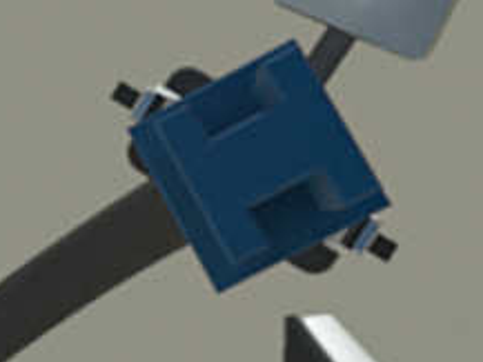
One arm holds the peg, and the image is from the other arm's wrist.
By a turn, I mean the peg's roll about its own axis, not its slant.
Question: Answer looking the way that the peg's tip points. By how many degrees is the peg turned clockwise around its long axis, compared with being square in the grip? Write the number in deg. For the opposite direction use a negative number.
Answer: -30.1
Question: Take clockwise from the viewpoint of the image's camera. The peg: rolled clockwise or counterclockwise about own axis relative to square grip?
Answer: Clockwise
